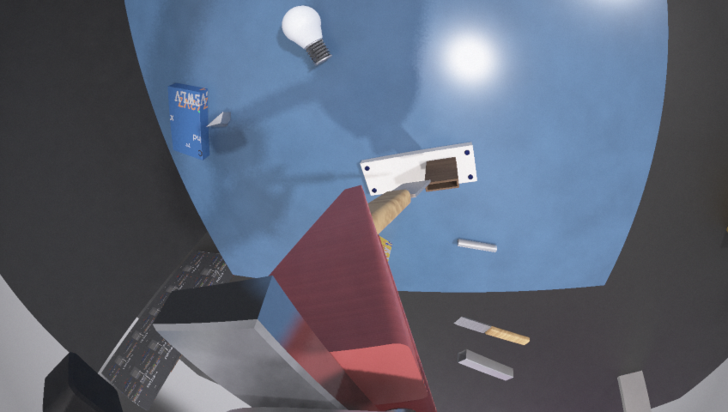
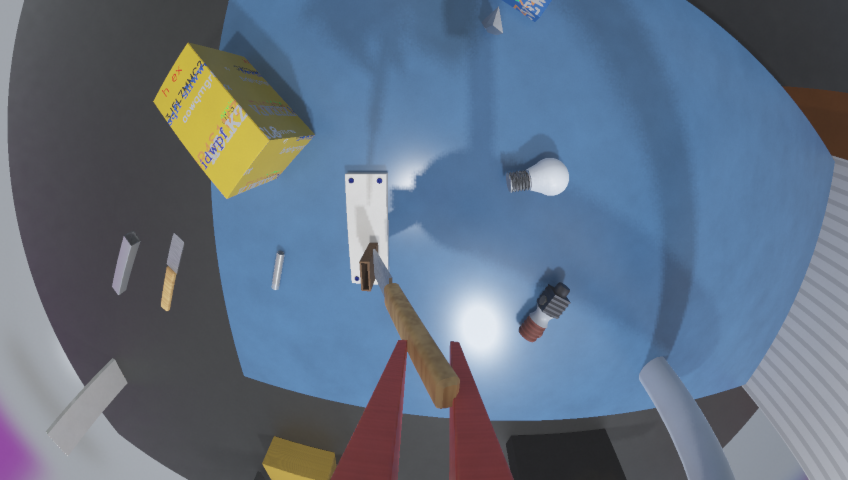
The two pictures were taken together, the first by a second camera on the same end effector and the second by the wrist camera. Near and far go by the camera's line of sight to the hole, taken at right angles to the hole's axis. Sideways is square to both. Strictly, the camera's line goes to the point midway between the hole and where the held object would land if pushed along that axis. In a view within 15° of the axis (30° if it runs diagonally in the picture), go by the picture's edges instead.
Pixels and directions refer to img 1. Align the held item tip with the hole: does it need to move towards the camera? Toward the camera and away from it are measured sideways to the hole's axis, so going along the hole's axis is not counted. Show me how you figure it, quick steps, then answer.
Img 1: leading end at (417, 182), hole at (441, 185)
Img 2: leading end at (374, 261), hole at (365, 276)
Let g be the gap along the axis, d the offset away from img 1's camera, and s the offset to the right in img 1
s ≈ -18.1 mm
In img 1 it looks -2.5 mm out along the axis: 0.5 g + 0.86 d + 0.07 s = -2.5
In img 2 it looks 1.6 mm across the axis (right is positive): -0.98 d + 0.18 s = 1.6
Solving: g = 6.1 mm, d = -5.0 mm
Answer: no
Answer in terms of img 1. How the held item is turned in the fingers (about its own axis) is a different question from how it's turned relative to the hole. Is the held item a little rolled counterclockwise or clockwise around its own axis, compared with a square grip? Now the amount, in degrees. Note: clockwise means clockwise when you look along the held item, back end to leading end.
1° counterclockwise
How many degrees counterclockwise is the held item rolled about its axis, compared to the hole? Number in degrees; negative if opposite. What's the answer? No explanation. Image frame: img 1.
0
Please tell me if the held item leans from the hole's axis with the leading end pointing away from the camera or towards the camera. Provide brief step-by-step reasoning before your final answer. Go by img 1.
Leading end at (417, 182)
50 mm back along its center line: (399, 196)
If it were straight, that would be at (411, 224)
The difference has a component of 23.4 px towards the camera
At about 1.41 px/mm, that's 23.4 / 1.41 = 16.6 mm
Its back end leans asin(16.6 / 50) = 19° that way, so its leading end points away from the camera
Answer: away
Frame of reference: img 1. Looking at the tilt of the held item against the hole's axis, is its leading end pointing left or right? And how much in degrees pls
9° right
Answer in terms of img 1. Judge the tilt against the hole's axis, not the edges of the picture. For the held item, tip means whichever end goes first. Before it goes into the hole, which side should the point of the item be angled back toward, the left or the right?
It should be angled back toward the left.
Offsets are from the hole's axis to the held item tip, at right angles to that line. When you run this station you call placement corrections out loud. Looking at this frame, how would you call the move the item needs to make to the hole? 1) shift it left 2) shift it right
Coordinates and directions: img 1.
2
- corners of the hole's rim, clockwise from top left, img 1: (426, 185), (456, 180), (457, 186), (427, 190)
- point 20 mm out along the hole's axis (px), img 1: (441, 200)
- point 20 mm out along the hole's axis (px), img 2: (359, 289)
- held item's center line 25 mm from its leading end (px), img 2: (381, 274)
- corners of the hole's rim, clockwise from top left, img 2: (361, 263), (367, 263), (368, 289), (362, 289)
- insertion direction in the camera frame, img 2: [0.03, -0.36, 0.93]
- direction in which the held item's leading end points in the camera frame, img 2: [-0.33, -0.28, 0.90]
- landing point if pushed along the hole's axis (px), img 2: (375, 258)
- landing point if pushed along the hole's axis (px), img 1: (418, 178)
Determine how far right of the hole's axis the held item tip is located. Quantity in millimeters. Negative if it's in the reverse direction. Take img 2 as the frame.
1.7
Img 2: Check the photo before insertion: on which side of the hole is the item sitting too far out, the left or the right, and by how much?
The right, 1.7 mm
